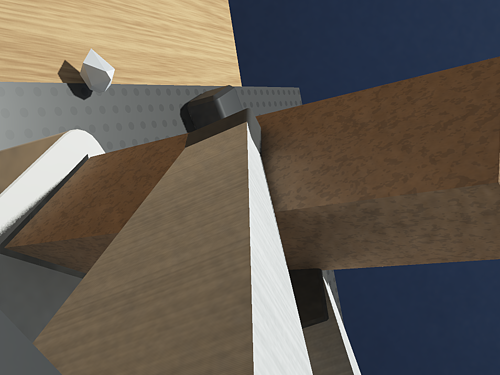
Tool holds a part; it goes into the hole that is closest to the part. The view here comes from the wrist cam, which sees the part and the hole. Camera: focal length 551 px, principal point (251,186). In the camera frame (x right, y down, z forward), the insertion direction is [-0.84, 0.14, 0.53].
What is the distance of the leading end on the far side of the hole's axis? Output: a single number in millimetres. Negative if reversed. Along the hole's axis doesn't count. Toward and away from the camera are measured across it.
0.6
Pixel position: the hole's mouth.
(70,230)
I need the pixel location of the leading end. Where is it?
(72,228)
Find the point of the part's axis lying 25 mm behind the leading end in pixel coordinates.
(129,220)
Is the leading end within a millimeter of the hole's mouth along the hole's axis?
Yes
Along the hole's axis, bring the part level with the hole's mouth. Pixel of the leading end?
(72,228)
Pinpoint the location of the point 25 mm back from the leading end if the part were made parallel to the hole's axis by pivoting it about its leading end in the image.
(129,220)
